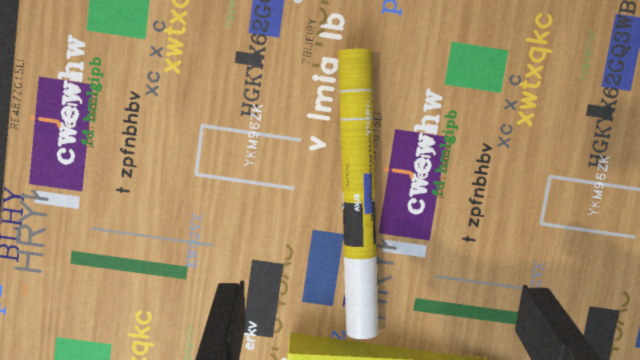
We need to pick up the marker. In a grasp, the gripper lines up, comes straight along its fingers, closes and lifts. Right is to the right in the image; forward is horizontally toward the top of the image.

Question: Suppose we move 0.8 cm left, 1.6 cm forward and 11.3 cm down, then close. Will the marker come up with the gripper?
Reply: No.
